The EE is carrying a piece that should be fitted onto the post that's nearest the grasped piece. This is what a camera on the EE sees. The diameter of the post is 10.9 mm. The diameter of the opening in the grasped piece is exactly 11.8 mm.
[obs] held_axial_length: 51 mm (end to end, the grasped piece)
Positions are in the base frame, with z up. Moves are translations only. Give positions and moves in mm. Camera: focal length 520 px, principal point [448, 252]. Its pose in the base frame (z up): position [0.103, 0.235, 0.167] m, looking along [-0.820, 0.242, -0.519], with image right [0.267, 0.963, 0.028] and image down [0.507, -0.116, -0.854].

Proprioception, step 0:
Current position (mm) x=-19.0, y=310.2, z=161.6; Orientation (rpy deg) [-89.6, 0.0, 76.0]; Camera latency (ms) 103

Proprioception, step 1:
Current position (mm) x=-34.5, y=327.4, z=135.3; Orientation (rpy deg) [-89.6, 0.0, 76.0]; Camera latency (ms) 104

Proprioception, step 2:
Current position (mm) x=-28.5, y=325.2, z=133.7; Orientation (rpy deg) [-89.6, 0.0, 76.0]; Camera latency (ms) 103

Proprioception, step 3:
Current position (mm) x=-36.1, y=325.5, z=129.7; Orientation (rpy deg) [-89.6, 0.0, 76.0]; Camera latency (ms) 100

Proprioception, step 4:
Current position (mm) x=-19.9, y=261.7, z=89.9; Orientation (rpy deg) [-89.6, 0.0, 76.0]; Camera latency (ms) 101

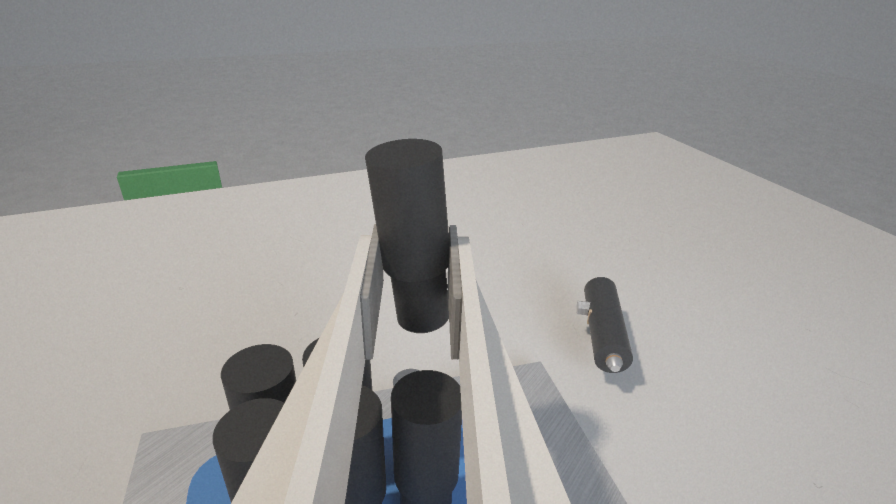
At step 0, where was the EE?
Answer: x=-19.0, y=310.2, z=161.6
